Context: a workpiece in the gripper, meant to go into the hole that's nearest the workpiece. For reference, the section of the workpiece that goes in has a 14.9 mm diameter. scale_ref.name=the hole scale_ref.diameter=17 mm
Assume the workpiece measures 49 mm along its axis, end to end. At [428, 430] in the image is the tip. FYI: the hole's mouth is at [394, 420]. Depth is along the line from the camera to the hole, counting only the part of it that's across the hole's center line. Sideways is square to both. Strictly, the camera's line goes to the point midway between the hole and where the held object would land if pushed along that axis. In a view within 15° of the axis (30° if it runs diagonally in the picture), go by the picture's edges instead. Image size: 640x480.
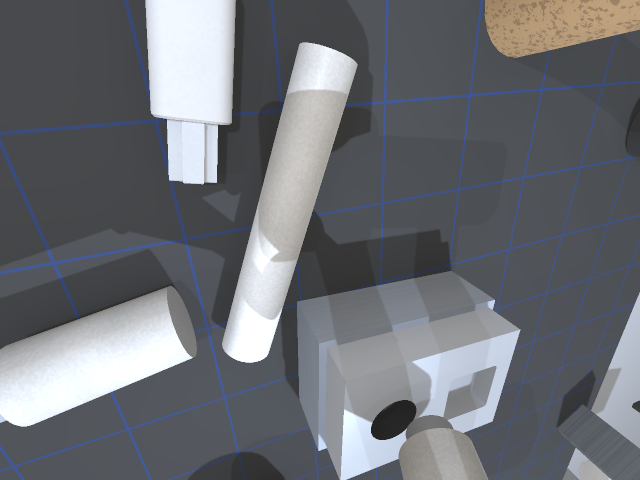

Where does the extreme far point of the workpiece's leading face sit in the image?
[435, 443]
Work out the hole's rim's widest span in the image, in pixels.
53 px
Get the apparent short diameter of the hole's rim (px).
30 px
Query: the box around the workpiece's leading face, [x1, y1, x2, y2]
[406, 415, 451, 445]
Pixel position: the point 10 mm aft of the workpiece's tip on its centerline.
[439, 463]
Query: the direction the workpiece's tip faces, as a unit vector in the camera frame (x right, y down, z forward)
[0.00, -0.41, 0.91]
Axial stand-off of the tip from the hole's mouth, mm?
6.4 mm
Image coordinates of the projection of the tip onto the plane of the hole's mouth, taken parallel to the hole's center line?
[416, 413]
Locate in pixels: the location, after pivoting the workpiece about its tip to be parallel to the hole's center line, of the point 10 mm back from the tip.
[450, 460]
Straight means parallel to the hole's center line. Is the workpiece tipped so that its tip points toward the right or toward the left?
Its tip points toward the right.
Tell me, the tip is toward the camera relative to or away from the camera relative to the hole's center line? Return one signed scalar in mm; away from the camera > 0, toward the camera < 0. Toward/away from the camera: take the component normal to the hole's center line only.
+4.8
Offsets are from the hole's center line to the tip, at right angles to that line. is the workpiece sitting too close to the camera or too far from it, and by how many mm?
too far from the camera, 4.8 mm
